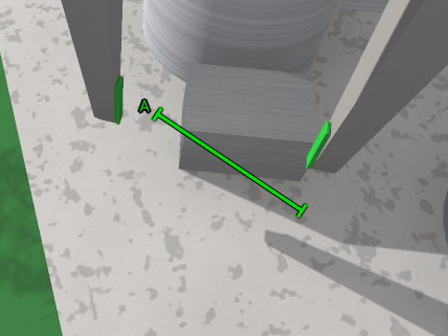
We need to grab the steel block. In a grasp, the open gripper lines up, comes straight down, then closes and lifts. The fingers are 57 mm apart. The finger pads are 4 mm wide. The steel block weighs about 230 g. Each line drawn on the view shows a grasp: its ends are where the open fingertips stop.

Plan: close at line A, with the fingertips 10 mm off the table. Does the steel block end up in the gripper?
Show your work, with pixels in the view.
Open fingertips: (157, 114) and (301, 210)
Way in: clear.
The fingers overlap it by 14 mm from their tips.
They meet a corner or a slope.
That's too steep for friction to hold.
Answer: No.
